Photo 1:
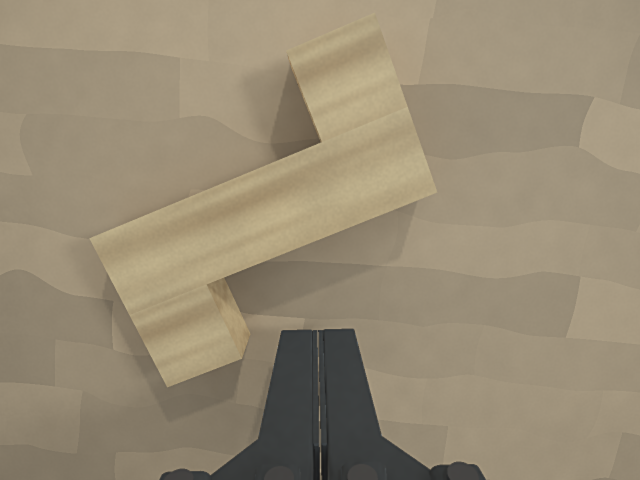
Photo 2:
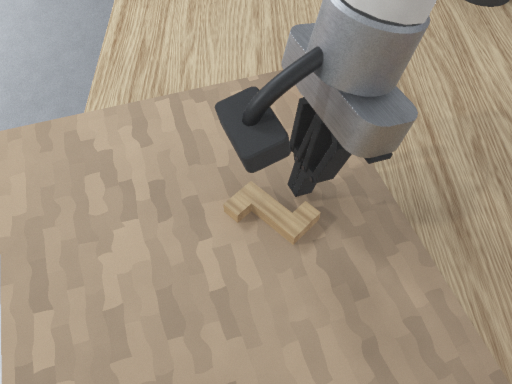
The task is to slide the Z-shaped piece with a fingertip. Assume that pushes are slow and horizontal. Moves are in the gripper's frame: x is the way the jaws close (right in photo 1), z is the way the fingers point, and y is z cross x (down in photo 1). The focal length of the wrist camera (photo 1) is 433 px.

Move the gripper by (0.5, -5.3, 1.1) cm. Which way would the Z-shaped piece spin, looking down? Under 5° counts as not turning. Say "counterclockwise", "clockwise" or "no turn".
counterclockwise

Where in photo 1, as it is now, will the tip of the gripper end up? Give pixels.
(335, 144)

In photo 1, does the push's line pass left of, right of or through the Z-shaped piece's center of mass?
Right of it
